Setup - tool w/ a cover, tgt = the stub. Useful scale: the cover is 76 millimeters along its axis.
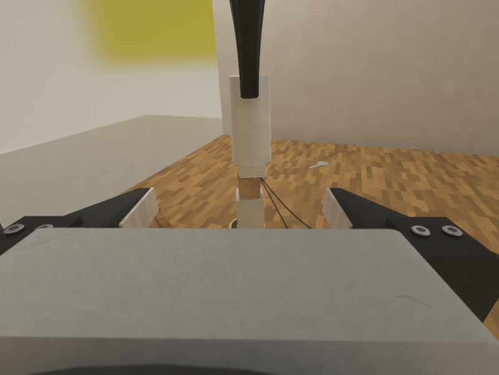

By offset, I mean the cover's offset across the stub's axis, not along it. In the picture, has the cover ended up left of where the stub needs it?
No

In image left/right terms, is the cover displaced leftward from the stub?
No

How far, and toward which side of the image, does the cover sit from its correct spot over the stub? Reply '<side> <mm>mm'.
right 3.1mm
